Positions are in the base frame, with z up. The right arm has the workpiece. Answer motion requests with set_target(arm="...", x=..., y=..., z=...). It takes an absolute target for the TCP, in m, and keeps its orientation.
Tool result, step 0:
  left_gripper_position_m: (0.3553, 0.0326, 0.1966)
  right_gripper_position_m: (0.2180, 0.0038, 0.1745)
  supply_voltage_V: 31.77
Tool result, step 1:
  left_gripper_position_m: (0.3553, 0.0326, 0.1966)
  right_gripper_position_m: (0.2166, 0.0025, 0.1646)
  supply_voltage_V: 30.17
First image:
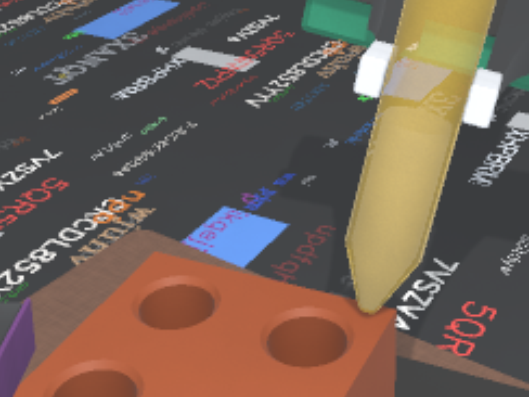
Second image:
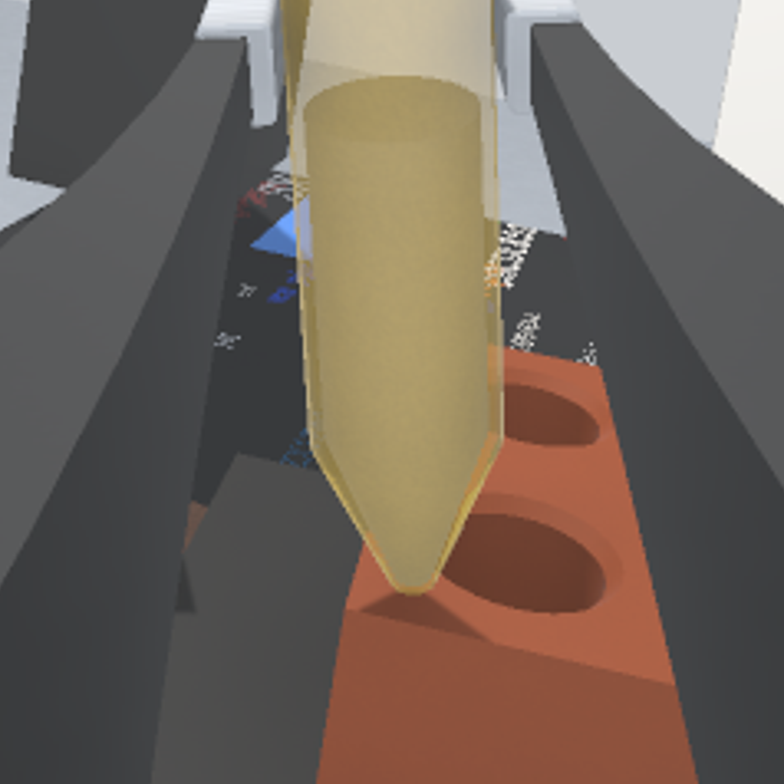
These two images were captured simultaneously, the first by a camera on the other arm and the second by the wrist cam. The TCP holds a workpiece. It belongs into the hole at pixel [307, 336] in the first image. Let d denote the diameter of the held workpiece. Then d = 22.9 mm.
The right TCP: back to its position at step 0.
set_target(arm="right", x=0.2180, y=0.0038, z=0.1745)
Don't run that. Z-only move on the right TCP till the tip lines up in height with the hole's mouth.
set_target(arm="right", x=0.2166, y=0.0025, z=0.1622)
